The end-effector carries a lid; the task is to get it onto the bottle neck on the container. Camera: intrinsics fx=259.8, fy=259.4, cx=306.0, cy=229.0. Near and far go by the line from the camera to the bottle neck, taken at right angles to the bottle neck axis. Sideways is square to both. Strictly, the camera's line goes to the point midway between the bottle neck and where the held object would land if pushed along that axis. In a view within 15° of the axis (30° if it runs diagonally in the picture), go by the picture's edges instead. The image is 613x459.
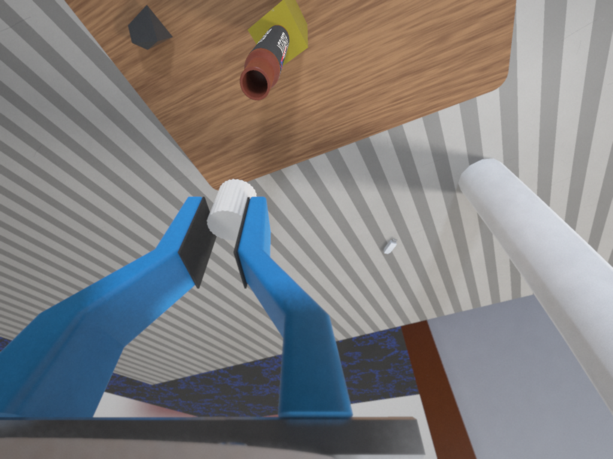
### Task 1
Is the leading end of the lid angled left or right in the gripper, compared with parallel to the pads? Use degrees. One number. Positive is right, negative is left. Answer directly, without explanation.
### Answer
0
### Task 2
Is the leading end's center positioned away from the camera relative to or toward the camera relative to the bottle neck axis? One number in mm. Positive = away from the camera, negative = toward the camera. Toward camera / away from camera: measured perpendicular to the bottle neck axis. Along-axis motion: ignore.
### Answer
41.5
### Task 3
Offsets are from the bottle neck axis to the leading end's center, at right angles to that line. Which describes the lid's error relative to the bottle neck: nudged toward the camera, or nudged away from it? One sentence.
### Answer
It's nudged away from the camera.
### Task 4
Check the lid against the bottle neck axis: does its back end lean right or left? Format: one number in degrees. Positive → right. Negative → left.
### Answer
1
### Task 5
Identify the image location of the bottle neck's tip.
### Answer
(255, 84)
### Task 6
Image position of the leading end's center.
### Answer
(238, 194)
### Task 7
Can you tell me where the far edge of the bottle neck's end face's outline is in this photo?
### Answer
(250, 98)
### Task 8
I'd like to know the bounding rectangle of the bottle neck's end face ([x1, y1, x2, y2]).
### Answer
[239, 66, 270, 100]
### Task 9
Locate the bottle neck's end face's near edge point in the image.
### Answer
(260, 68)
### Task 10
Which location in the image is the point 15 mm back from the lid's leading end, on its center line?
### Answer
(231, 218)
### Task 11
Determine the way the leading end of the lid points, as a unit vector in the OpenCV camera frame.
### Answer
[0.00, -0.71, 0.71]
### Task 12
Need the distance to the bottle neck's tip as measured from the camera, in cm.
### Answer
10.3 cm
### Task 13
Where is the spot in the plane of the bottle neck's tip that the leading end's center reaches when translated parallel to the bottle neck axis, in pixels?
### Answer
(241, 185)
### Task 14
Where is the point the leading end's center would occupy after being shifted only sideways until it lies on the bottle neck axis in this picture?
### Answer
(251, 90)
